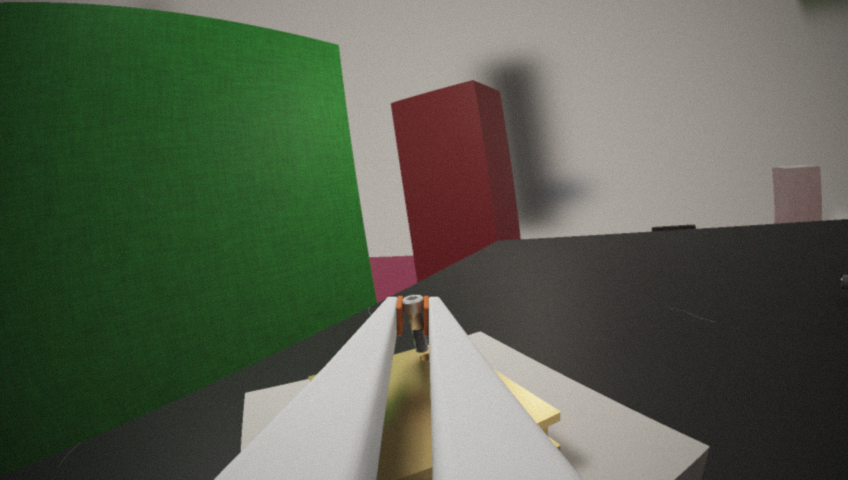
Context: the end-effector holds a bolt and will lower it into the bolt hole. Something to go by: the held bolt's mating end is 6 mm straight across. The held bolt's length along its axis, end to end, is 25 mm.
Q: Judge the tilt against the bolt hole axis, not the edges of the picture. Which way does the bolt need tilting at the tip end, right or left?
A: Left
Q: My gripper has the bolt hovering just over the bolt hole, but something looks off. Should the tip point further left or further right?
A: Further left.
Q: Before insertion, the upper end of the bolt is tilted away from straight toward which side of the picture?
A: Left
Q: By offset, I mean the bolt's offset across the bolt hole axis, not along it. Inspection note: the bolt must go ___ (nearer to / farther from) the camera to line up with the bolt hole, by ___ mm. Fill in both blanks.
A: Nearer to, 2 mm
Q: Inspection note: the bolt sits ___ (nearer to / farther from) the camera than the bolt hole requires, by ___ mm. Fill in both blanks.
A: Farther from, 2 mm
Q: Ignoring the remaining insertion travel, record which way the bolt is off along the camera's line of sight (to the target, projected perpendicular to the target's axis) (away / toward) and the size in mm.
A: Away, 2 mm
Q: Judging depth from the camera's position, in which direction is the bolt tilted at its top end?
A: Toward the camera's position
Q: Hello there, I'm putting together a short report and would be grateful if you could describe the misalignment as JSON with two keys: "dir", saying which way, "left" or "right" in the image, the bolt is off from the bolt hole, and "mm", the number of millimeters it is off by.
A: {"dir": "left", "mm": 2}
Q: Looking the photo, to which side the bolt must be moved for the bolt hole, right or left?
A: Right
